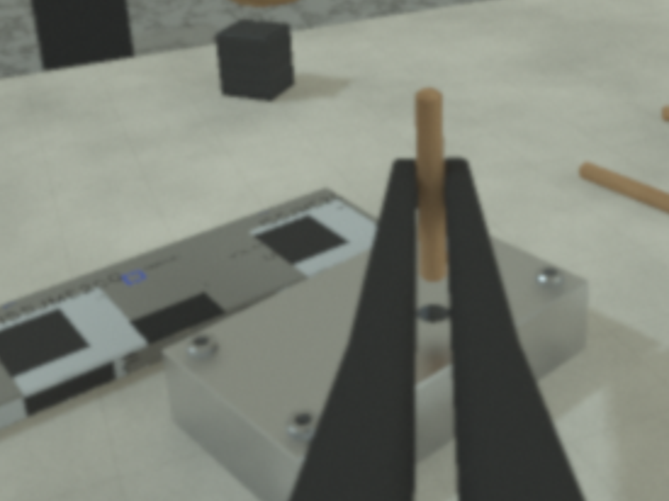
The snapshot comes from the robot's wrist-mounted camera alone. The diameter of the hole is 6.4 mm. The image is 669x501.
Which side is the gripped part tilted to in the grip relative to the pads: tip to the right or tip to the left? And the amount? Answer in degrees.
0°

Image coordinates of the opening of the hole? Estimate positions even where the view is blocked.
(433, 313)

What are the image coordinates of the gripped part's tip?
(433, 277)

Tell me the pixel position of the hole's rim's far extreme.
(433, 304)

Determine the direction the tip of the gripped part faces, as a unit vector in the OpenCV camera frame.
[0.04, 0.93, 0.38]

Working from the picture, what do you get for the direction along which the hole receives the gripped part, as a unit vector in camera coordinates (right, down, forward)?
[0.04, 0.93, 0.38]

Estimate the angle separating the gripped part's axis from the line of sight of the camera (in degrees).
58

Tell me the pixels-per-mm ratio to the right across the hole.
5.2

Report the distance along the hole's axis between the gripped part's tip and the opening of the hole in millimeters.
8.0 mm

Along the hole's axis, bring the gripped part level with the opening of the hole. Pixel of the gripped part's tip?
(434, 313)

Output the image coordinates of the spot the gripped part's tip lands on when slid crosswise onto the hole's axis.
(432, 277)
